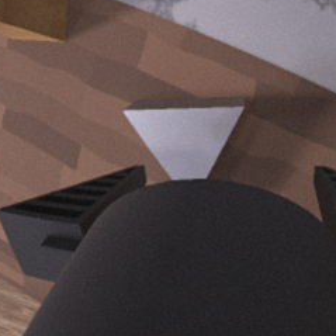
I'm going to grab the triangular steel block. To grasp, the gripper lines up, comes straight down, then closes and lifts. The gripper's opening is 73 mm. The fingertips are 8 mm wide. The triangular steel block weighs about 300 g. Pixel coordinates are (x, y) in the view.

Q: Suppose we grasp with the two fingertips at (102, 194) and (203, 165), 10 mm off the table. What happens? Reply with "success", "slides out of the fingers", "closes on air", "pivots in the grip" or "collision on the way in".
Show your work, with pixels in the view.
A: Way in: a finger hits the triangular steel block at (204, 166).
Answer: collision on the way in
